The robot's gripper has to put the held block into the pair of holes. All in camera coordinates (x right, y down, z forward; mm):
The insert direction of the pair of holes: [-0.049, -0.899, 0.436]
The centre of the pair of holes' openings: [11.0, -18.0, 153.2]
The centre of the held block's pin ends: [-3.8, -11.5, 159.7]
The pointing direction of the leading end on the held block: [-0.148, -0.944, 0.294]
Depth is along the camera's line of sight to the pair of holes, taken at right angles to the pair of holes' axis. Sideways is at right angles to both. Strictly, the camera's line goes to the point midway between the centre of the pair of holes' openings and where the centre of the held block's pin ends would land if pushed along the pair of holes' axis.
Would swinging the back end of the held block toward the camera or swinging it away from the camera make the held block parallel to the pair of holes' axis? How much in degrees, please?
Toward, 8.8 degrees
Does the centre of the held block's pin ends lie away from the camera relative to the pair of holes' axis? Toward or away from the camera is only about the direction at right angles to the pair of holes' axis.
Yes
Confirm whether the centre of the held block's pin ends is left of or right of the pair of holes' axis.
Left
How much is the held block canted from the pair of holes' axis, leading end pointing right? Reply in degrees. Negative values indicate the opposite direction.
-5.2
